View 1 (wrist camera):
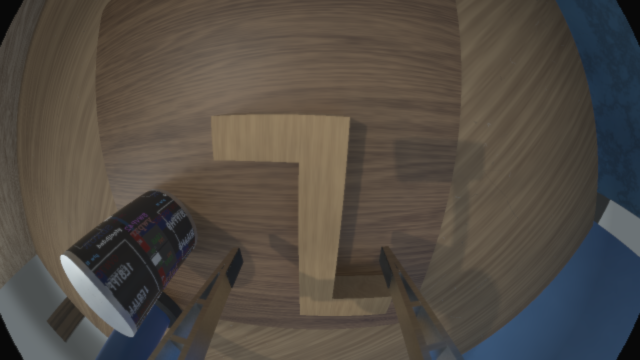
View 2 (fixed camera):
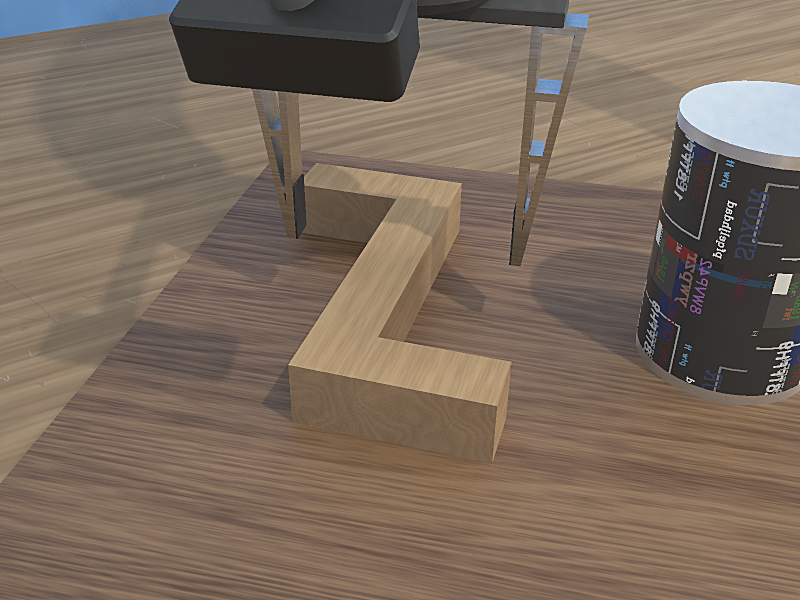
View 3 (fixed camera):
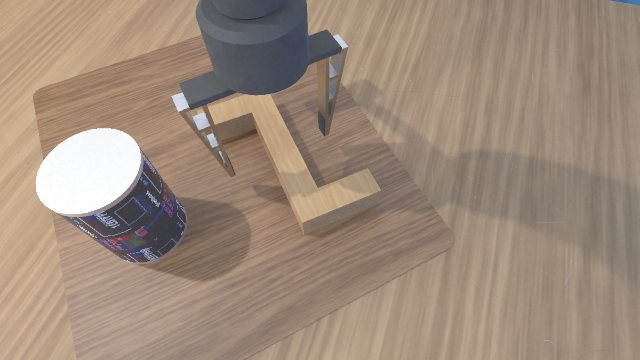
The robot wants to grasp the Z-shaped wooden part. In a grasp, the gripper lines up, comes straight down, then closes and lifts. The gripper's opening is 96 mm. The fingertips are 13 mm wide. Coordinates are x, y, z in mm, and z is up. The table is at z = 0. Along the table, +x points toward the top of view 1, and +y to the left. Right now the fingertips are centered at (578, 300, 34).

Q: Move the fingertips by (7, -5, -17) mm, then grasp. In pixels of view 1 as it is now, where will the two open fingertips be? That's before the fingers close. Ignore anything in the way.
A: (253, 234) and (382, 232)

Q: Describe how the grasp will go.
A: It's held firmly, and lifts cleanly.
